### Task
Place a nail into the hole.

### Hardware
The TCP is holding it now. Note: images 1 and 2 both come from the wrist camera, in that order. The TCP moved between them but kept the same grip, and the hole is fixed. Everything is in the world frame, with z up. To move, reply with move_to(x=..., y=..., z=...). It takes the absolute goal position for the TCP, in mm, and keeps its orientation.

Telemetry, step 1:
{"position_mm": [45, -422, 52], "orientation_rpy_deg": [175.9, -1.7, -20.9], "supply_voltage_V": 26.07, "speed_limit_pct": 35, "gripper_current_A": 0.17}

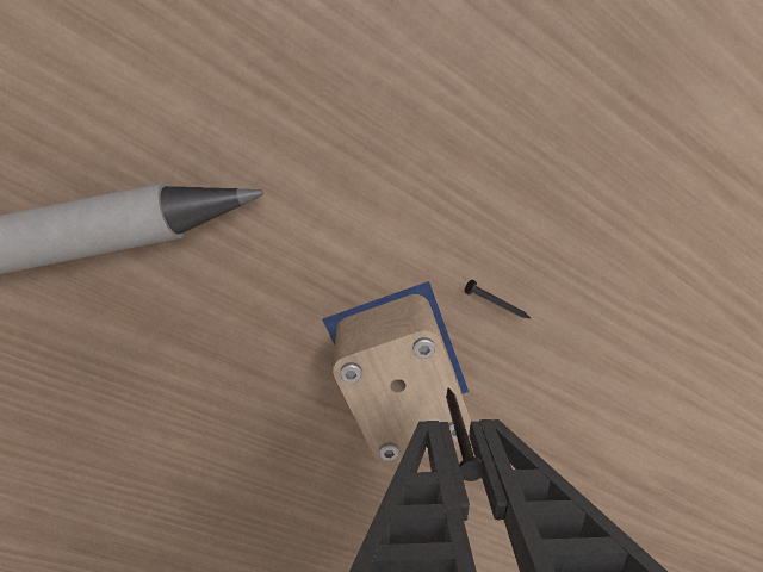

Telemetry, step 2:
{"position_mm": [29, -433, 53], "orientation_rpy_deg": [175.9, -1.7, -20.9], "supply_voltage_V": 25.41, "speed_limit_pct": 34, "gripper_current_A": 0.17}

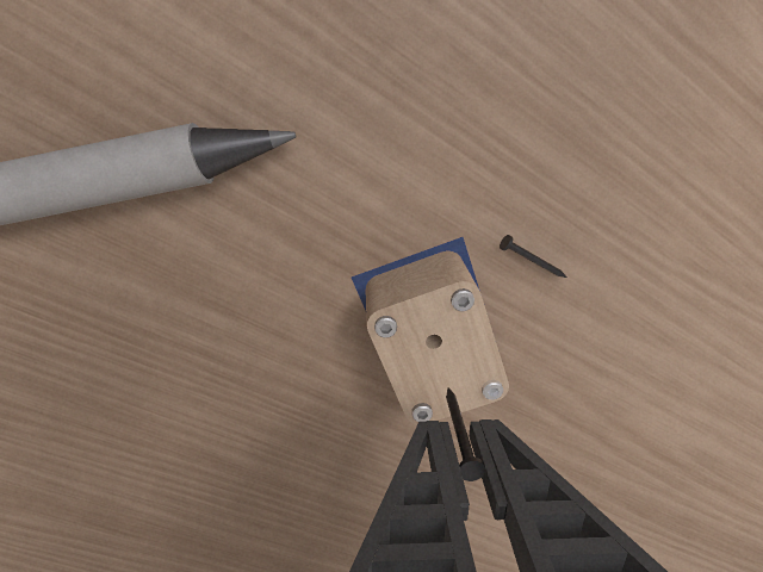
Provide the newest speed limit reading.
34%
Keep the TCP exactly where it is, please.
move_to(x=29, y=-433, z=53)
